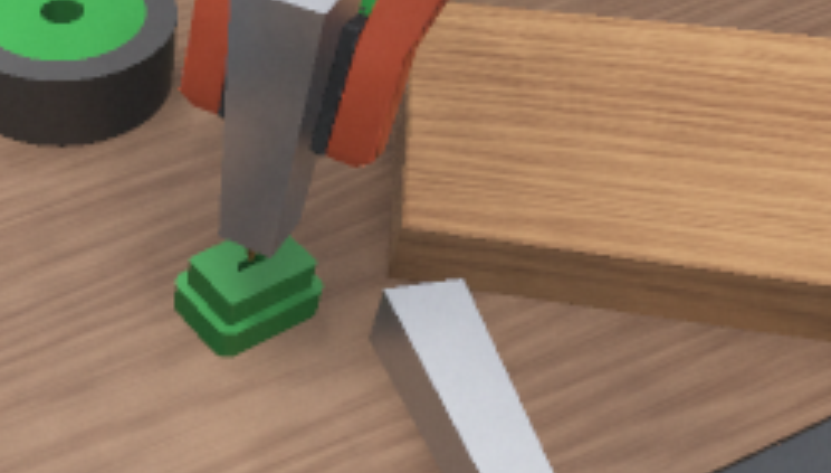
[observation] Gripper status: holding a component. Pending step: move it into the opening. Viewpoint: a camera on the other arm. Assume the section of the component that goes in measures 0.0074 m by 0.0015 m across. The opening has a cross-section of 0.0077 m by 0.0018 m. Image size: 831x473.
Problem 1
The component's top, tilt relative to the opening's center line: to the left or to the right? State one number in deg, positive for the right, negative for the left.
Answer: 0
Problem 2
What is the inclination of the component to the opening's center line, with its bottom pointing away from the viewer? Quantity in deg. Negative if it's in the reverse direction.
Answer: 0
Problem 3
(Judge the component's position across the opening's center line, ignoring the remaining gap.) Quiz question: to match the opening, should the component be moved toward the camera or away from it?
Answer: Away from it
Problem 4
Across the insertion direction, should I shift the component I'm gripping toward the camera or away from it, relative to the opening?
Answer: I should shift it away from the camera.
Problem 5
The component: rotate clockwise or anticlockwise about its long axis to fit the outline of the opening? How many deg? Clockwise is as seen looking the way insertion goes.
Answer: clockwise, 25°
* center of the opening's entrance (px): (252, 260)
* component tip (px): (255, 250)
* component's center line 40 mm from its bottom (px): (289, 43)
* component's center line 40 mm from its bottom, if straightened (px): (291, 45)
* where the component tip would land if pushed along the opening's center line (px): (247, 294)
